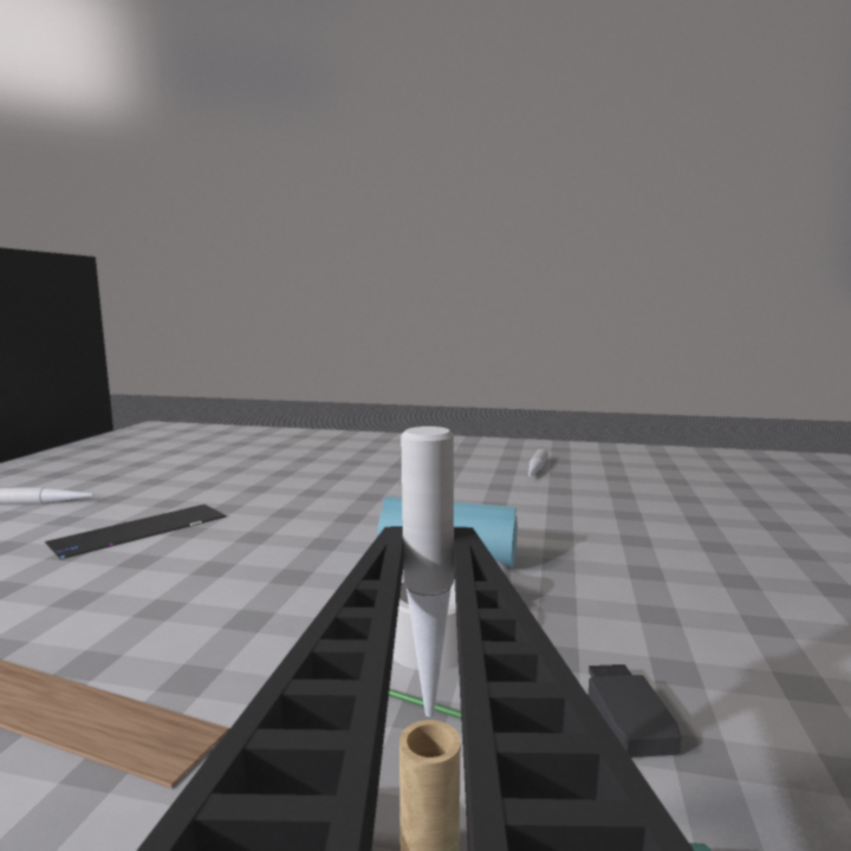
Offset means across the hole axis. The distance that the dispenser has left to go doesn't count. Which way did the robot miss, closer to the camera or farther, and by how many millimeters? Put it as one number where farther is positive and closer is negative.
-1.3 mm
